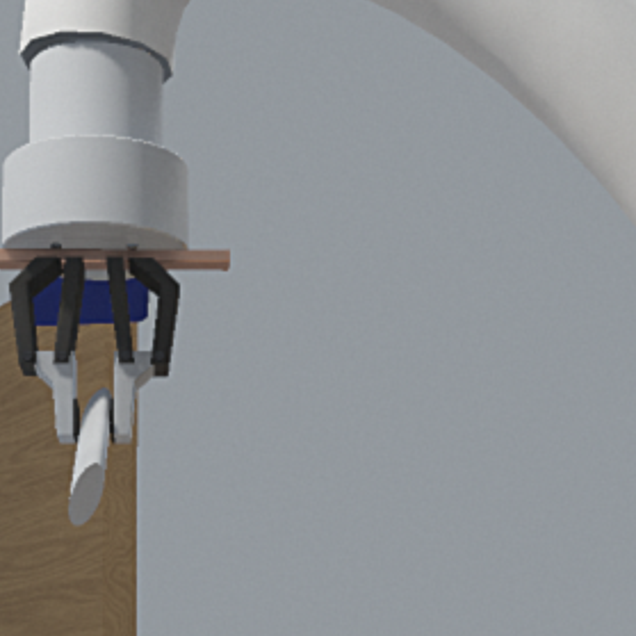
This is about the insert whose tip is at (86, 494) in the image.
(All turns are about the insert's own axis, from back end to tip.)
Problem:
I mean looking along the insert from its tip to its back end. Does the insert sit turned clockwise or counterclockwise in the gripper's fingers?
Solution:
clockwise

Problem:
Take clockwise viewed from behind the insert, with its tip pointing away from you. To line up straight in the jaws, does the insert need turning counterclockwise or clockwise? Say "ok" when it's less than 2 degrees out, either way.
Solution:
clockwise
